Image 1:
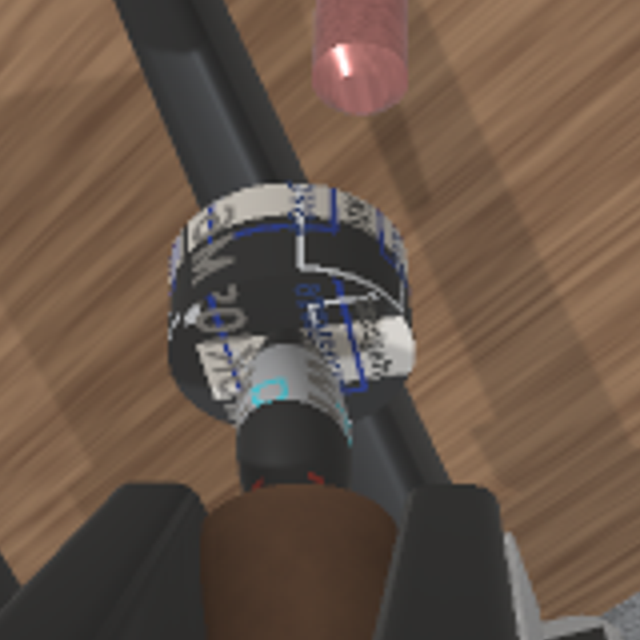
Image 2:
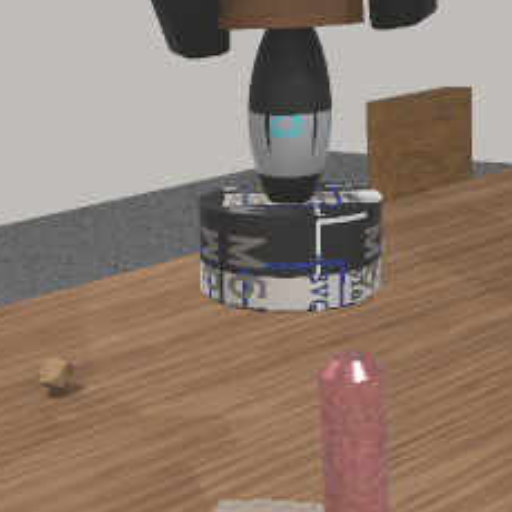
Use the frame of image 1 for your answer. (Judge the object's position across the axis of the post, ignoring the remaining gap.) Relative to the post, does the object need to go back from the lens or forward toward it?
Forward toward the lens, 9.6 mm.
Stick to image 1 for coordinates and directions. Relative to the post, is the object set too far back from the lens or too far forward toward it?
Too far back from the lens, 9.6 mm.
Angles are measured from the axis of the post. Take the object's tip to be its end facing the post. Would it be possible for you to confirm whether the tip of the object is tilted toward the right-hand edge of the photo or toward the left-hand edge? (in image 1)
It is tilted toward the left-hand edge.
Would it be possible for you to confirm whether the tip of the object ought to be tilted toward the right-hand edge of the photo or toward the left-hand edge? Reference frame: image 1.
It ought to be tilted toward the right-hand edge.
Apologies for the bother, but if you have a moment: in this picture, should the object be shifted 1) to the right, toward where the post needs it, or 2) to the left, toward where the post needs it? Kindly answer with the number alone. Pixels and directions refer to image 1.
1
